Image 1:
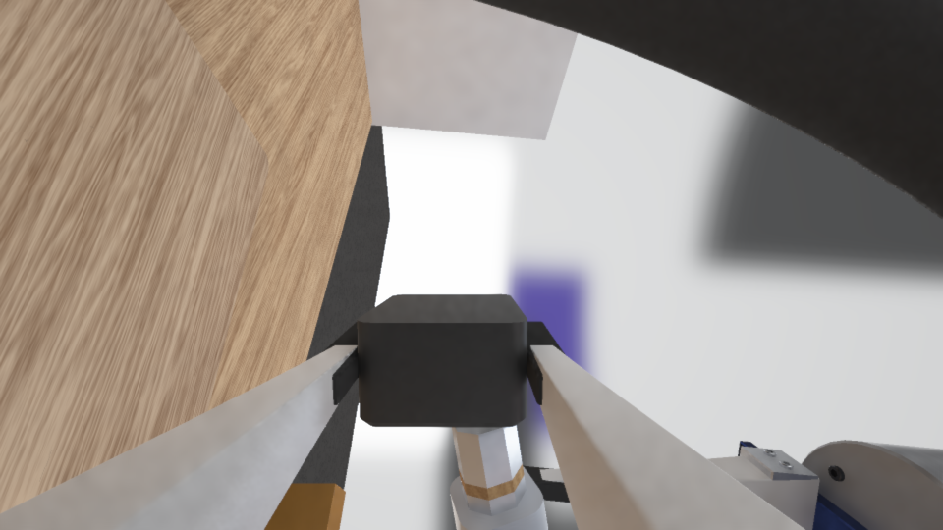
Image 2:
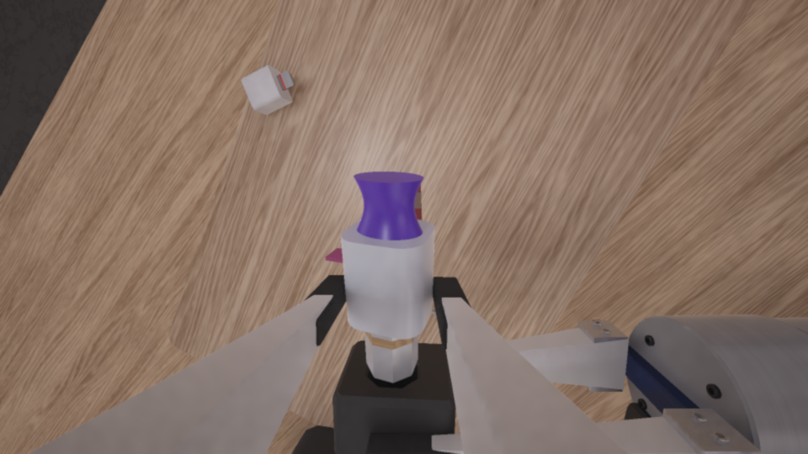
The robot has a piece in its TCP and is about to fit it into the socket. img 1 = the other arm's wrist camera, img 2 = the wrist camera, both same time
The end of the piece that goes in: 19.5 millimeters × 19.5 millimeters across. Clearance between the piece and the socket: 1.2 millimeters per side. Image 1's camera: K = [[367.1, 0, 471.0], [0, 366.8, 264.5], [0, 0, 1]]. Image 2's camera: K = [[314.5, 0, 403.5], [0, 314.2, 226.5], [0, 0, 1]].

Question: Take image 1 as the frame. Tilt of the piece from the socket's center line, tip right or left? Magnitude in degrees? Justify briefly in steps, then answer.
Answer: Tip at (482, 418)
30 mm back along its center line: (496, 505)
If it were straight, that would be at (481, 506)
The difference has a component of 14.7 px right
At about 3.04 px/mm, that's 14.7 / 3.04 = 4.8 mm
Its back end leans asin(4.8 / 30) = 9° that way, so its tip points left
Final answer: left, 9 degrees
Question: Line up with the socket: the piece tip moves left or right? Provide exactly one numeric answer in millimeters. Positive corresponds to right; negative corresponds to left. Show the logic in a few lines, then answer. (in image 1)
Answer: Tip at (482, 418), socket at (454, 389)
Gap along the axis ≈ 9.2 mm
Pushed straight in, it lands at (482, 390)
Its miss has a component of 27.2 px right
Scale that way ≈ 3.1 px/mm
Offset = 27.2 / 3.1 = 8.8 mm
Final answer: -8.8
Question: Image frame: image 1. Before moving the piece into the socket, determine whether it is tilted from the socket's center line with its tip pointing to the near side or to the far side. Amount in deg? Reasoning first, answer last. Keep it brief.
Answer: Tip at (482, 418)
30 mm back along its center line: (496, 505)
If it were straight, that would be at (481, 506)
The difference has a component of 0.1 px to the near side
At about 2.19 px/mm, that's 0.1 / 2.19 = 0.0 mm
Its back end leans asin(0.0 / 30) = 0° that way
Final answer: 0 degrees
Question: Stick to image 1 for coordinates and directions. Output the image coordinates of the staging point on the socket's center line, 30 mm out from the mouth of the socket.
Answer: (455, 478)
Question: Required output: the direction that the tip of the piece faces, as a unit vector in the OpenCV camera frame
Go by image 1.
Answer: [-0.16, -0.98, -0.06]
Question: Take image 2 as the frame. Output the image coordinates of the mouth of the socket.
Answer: (393, 369)
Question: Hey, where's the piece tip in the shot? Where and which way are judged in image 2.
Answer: (392, 363)
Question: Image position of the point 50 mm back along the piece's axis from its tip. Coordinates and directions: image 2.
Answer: (389, 253)
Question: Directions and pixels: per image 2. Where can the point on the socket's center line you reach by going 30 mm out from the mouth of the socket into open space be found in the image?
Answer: (393, 306)
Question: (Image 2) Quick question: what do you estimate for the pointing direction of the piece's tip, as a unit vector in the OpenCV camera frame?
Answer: [0.00, 0.93, 0.36]
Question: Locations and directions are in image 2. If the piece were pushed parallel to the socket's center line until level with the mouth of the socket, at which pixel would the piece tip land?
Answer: (392, 382)
